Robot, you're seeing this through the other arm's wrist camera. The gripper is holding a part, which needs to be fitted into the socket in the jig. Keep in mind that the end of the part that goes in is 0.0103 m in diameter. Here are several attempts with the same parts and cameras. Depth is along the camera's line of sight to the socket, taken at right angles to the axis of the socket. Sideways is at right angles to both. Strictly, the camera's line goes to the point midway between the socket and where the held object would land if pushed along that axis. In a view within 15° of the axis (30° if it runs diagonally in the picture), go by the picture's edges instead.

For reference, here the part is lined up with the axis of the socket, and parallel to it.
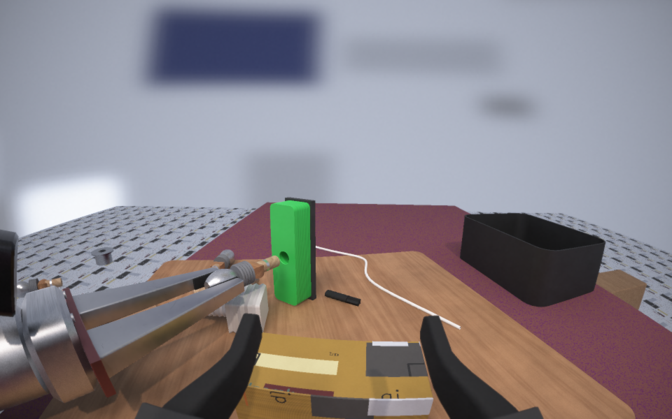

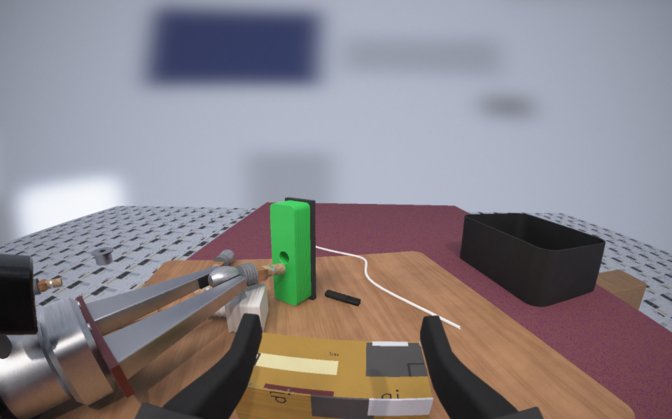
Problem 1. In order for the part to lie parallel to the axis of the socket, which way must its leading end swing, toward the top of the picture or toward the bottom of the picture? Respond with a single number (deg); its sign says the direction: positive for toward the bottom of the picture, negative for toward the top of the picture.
-10
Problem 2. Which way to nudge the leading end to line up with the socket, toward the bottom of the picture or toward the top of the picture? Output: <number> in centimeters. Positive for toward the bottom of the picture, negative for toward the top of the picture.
-0.8
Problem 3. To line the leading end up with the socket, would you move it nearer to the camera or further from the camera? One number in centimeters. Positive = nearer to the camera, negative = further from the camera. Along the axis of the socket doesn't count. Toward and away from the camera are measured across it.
0.6
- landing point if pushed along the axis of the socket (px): [283, 267]

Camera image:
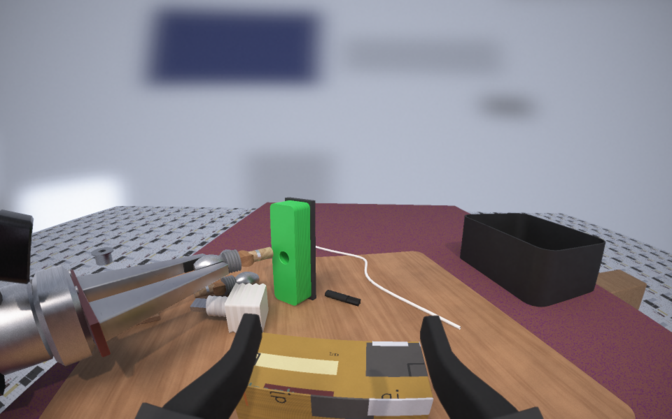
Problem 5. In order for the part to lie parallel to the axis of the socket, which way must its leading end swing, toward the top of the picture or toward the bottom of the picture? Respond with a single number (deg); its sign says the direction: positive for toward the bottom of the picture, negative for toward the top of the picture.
-6
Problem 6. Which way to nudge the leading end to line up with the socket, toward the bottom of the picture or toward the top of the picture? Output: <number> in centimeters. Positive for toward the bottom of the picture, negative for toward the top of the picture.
0.9
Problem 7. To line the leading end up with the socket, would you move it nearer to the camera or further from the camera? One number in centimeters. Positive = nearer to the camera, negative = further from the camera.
1.0
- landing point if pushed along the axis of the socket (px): [273, 251]
